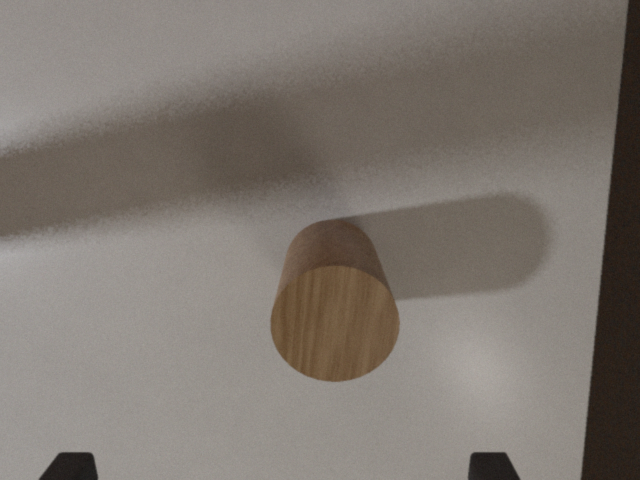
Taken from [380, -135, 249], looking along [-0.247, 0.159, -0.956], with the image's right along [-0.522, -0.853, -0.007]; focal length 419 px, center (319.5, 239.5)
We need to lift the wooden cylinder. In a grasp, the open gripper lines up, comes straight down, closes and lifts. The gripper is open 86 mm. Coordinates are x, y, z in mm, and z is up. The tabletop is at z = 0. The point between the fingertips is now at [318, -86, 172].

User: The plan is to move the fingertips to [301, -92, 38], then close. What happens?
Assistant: It's held firmly, and lifts cleanly.

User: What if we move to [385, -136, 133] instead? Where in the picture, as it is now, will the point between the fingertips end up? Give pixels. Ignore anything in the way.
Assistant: [315, 94]

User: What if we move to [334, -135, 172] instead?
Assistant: [439, 314]
